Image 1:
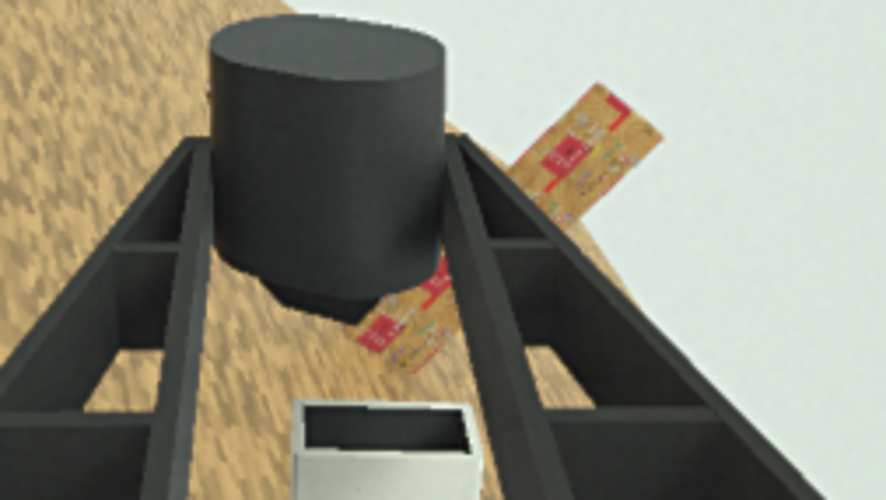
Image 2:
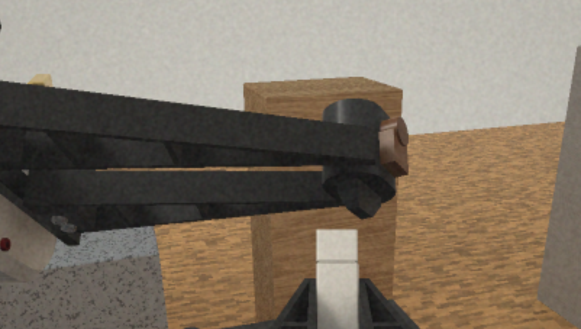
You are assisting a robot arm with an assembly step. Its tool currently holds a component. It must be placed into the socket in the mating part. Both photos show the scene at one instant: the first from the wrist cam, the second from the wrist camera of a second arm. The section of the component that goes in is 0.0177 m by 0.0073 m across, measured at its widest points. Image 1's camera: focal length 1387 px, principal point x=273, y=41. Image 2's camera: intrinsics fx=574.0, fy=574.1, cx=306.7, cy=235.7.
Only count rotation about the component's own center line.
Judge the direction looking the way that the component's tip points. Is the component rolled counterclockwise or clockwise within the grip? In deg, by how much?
Clockwise, 29 degrees
